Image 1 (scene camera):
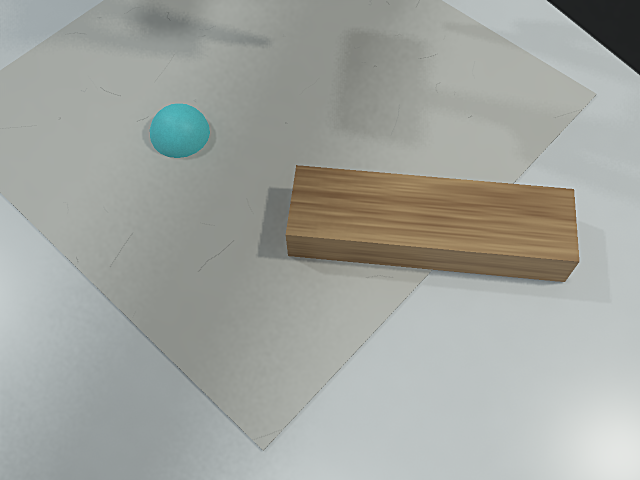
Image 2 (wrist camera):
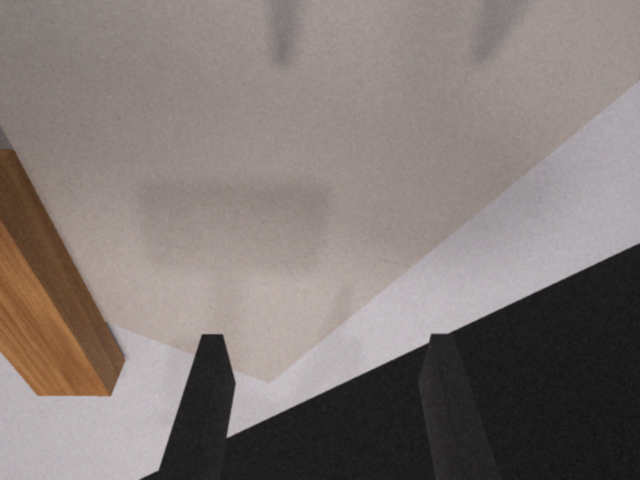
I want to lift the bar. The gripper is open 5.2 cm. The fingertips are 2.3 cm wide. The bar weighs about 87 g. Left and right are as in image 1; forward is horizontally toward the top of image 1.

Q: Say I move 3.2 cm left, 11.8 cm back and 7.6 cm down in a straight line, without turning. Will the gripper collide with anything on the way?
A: Yes
